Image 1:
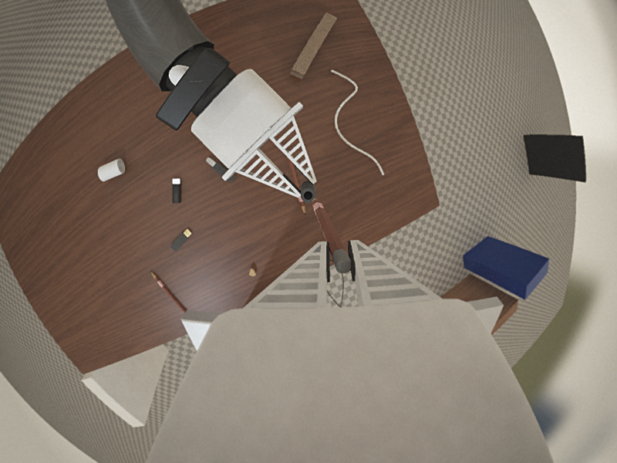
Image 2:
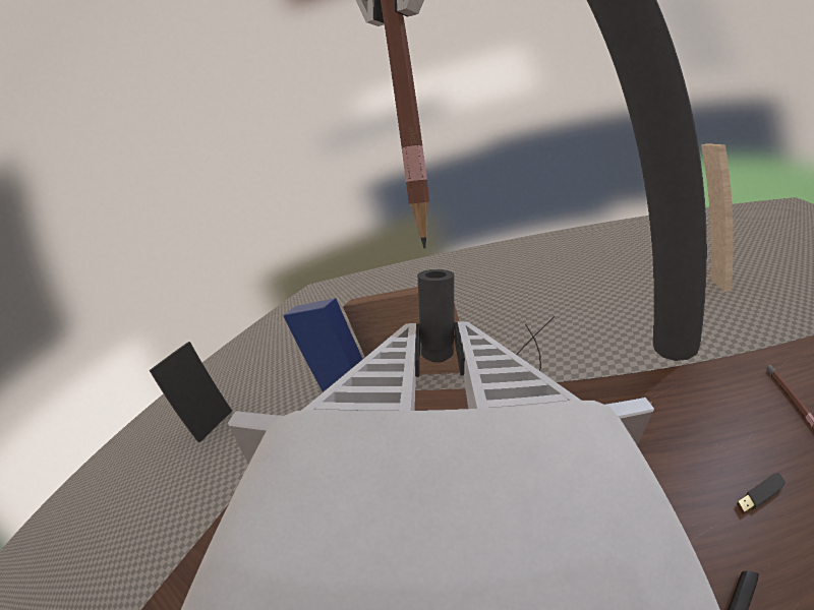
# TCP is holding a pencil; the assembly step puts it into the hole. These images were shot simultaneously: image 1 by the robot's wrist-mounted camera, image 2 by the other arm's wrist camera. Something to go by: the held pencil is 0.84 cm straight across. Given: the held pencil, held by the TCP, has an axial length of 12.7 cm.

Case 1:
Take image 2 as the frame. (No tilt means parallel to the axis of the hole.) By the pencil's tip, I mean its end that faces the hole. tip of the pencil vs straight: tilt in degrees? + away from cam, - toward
-3°

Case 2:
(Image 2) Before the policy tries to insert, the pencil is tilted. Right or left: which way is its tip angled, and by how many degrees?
Right, 4 degrees

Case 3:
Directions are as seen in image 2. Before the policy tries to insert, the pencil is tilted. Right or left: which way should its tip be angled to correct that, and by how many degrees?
Left, 4 degrees

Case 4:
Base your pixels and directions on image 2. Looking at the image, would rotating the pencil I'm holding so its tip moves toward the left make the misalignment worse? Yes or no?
No

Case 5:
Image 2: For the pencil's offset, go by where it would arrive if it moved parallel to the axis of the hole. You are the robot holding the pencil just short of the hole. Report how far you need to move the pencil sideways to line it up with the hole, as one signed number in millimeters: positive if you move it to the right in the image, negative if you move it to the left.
+4.2 mm

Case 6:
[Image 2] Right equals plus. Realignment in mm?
4.2 mm

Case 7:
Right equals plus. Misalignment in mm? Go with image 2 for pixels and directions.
-4.2 mm

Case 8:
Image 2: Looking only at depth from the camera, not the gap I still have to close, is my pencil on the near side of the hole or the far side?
It's on the far side.

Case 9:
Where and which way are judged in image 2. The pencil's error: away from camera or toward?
Away from the camera.

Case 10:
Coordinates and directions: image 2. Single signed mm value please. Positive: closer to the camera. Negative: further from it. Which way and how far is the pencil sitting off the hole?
-3.3
